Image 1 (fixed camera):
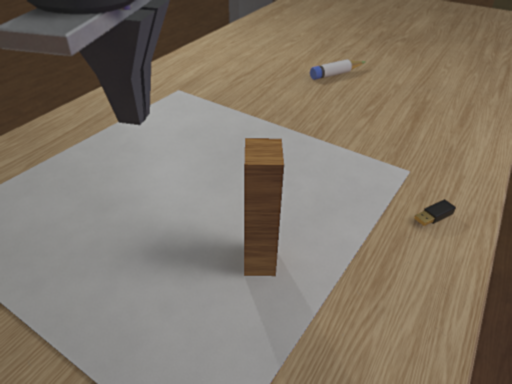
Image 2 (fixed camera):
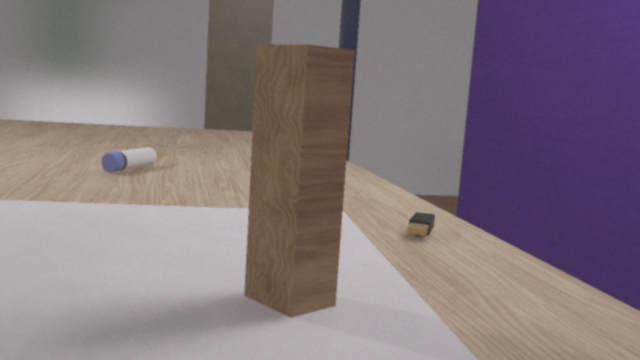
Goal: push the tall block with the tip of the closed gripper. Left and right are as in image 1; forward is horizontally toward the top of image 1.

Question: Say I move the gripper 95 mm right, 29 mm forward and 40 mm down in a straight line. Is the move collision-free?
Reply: Yes.
